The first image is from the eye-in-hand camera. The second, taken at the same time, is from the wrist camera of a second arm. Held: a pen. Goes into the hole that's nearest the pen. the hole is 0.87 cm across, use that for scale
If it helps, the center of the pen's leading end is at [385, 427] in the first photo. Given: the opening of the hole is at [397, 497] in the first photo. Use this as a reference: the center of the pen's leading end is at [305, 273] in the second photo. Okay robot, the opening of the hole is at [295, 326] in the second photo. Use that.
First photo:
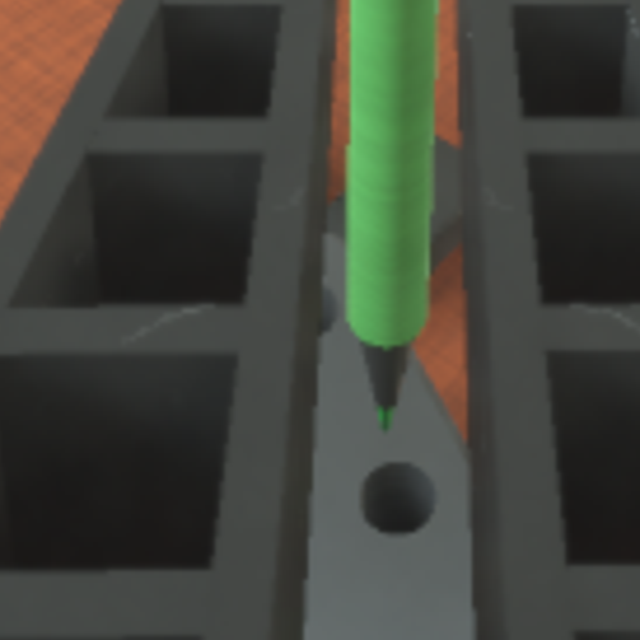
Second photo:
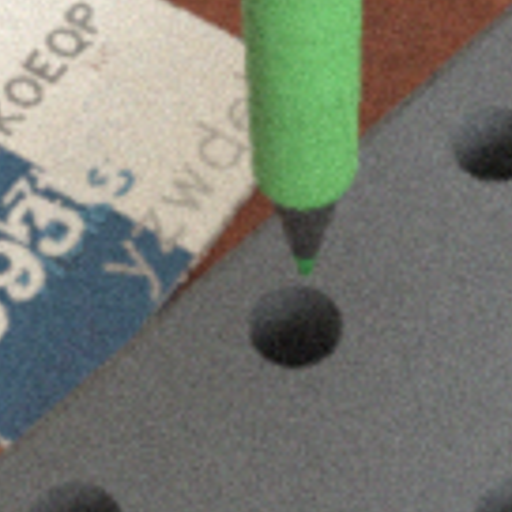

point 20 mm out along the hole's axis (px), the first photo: [400, 374]
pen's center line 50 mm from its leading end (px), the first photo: [392, 71]
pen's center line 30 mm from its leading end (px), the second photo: [302, 71]
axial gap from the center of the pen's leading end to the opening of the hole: 12.2 mm
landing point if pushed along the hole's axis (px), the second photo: [305, 338]
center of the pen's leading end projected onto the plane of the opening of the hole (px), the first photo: [384, 501]
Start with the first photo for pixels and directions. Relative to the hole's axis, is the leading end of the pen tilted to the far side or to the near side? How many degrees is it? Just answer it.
0°
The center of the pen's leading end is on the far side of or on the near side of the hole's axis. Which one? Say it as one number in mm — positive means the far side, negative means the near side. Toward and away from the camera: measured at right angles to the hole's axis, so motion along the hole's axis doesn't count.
-0.5
